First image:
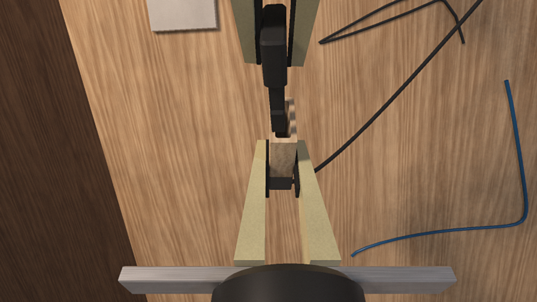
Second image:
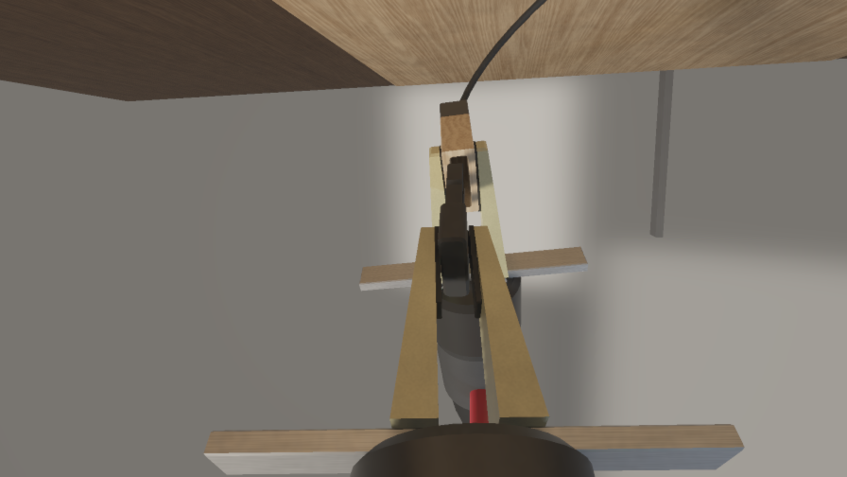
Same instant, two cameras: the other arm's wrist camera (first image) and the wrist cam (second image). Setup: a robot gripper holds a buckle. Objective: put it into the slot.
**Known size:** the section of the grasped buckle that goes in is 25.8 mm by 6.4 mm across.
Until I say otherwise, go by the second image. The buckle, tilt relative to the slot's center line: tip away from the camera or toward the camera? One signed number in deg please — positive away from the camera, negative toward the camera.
0
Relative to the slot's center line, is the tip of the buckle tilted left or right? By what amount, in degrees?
4 deg right
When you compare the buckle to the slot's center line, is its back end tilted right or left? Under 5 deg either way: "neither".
neither
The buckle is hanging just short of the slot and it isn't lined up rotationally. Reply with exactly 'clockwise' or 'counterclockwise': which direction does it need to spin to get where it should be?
counterclockwise
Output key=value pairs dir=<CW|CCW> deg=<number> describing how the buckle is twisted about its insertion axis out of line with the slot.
dir=CW deg=2
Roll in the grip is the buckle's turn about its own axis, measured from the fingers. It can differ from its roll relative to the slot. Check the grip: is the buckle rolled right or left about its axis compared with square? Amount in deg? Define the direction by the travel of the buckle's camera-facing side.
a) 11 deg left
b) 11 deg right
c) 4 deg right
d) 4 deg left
d
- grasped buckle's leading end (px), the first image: x=278, y=115
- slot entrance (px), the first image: x=282, y=118
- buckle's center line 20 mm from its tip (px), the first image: x=276, y=83
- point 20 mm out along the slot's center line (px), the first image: x=284, y=86
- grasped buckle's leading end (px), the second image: x=456, y=186
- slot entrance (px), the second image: x=461, y=183
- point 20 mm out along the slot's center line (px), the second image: x=463, y=213
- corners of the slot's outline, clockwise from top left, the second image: x=448, y=157, x=467, y=155, x=472, y=206, x=454, y=208
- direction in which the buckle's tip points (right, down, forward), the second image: [0.07, -0.68, 0.73]
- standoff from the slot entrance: 2 mm
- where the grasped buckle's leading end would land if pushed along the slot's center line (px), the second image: x=456, y=183
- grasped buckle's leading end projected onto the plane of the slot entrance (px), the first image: x=278, y=118
